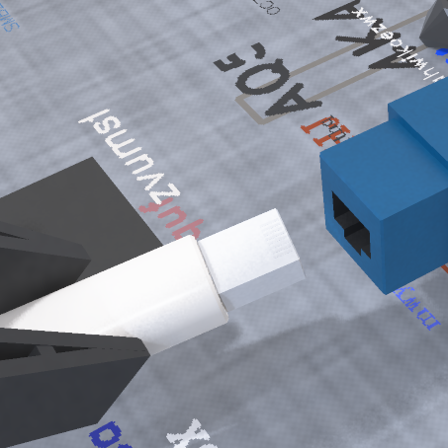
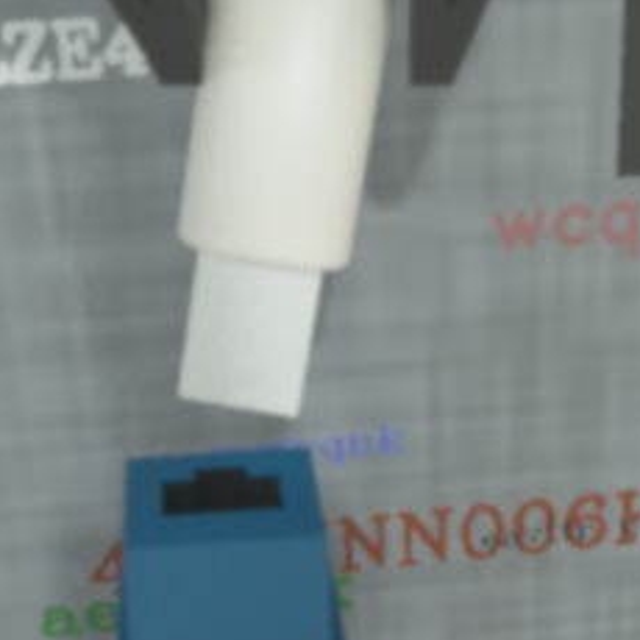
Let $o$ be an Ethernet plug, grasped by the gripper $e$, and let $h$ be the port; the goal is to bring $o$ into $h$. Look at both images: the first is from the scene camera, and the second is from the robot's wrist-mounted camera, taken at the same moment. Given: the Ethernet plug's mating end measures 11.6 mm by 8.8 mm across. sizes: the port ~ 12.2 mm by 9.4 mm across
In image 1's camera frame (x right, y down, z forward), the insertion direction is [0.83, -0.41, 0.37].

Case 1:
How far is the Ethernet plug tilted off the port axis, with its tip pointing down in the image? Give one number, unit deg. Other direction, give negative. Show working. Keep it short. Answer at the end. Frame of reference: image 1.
Tip at [291, 242]
30 mm back along its center line: [129, 312]
If it were straight, that would be at [134, 319]
The difference has a component of 8.9 px up in the image
At about 5.95 px/mm, that's 8.9 / 5.95 = 1.5 mm
Its rear end leans asin(1.5 / 30) = 3° that way, so its tip points down in the image
Answer: 3
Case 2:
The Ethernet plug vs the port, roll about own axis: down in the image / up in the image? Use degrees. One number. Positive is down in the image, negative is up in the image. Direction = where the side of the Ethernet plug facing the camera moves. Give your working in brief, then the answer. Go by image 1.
Across its tip, its midline runs from [280, 217] to [303, 268]
Matched to the port, that would run from [281, 220] to [302, 266]
So it's rolled about 8° down in the image
Answer: 8
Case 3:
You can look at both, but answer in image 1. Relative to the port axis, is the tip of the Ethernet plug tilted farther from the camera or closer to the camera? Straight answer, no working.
closer
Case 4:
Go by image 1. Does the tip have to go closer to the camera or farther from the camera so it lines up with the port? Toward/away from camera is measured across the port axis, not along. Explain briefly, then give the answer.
Image 1: tip at [291, 242], port at [351, 224]
Image 2: tip at [239, 398], port at [221, 494]
Let g be the gap along the axis, d the offset away from image 1's camera, and s the offset downward in image 1
s ≈ -1.8 mm
In image 1 it looks 10.7 mm out along the axis: 0.94 g + 0.34 d = 10.7
In image 2 it looks 2.3 mm across the axis (right is positive): 0.63 d - 0.77 s = 2.3
Solving: g = 10.9 mm, d = 1.5 mm
Answer: closer
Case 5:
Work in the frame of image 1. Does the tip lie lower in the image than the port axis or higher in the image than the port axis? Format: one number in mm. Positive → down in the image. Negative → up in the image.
-1.8
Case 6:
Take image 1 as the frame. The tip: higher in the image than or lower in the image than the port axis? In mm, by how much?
1.8 mm higher
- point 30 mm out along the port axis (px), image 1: [199, 299]
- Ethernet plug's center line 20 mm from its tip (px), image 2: [271, 199]
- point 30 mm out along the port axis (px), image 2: [204, 215]
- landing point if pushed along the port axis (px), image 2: [244, 493]
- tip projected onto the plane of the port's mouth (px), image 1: [344, 217]
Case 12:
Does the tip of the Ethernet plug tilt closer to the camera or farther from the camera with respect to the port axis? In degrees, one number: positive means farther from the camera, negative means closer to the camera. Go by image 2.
-10
